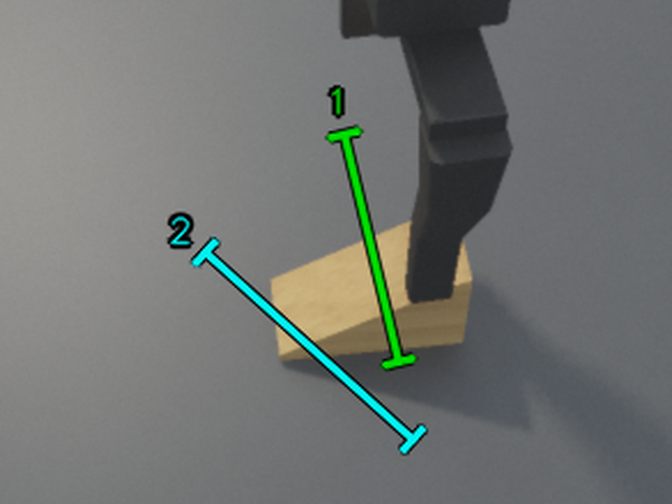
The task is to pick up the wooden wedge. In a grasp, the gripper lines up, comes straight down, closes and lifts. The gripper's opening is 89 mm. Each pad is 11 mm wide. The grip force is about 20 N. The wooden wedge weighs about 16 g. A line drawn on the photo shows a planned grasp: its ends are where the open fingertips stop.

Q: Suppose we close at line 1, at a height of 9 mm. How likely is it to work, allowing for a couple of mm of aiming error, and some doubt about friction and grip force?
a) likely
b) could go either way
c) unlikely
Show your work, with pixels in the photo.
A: Open fingertips: [344, 134] and [398, 361]
Way in: clear.
The fingers overlap it by 14 mm from their tips.
Width at the pads: 27 mm
Once gripped, the pads press on it head-on.
Weight: about 16 g
Center of mass: [391, 290], 3 mm horizontally from the middle of where it's gripped
The pads can hold that.
Answer: a
